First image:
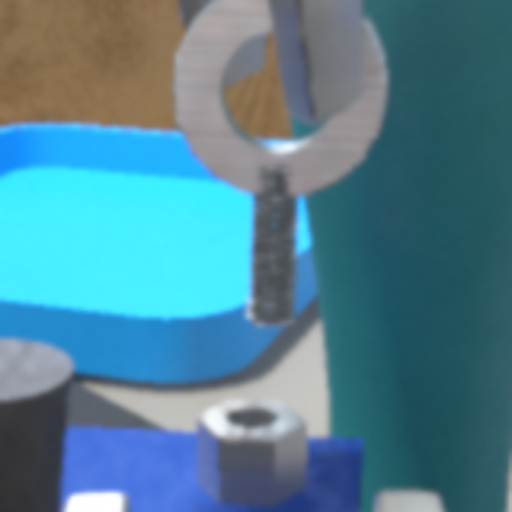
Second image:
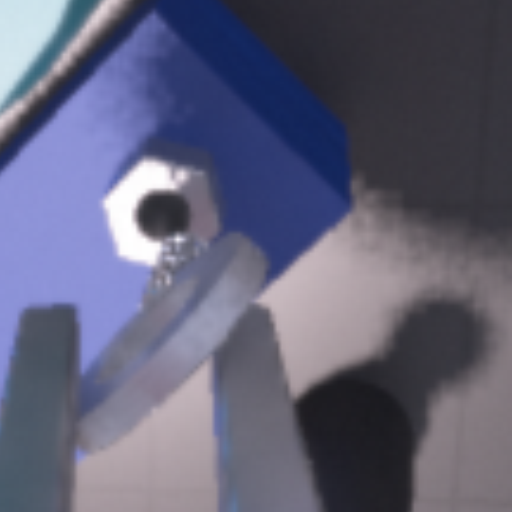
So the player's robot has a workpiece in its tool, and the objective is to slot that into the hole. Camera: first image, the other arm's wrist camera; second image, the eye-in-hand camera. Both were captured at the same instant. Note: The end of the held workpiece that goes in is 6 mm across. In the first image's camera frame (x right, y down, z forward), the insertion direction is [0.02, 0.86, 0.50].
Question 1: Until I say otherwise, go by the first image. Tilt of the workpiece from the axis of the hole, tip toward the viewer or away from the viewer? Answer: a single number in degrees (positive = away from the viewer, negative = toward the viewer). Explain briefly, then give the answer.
If it were straight, the workpiece would be seen about 70° from end-on
It's seen about 72° from end-on
Its tail end leans 72 - 70 = 2° away from the viewer, so its tip points toward the viewer
Answer: -2
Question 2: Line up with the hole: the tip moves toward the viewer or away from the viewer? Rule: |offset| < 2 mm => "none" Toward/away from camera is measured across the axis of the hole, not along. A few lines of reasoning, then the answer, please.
The first image: tip at (271, 319), hole at (251, 417)
The second image: tip at (185, 257), hole at (161, 216)
Let g be the gap along the axis, d the offset away from the first image's camera, and s the offset to the right in the first image
s ≈ 2.3 mm
In the first image it looks 12.0 mm out along the axis: 0.92 g + 0.39 d = 12.0
In the second image it looks 3.7 mm across the axis (right is positive): -0.92 d + 0.39 s = 3.7
Solving: g = 14.3 mm, d = -3.0 mm
Answer: away
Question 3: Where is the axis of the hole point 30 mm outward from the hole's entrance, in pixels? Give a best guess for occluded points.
(254, 185)
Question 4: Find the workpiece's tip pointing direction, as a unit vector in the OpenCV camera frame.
[0.00, 0.88, 0.48]
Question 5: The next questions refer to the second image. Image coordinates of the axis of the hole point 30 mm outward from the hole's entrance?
(134, 304)
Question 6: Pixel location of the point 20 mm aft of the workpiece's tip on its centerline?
(168, 316)
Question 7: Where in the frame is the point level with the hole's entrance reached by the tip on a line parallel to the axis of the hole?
(194, 218)
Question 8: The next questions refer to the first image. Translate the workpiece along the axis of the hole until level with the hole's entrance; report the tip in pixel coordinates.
(269, 427)
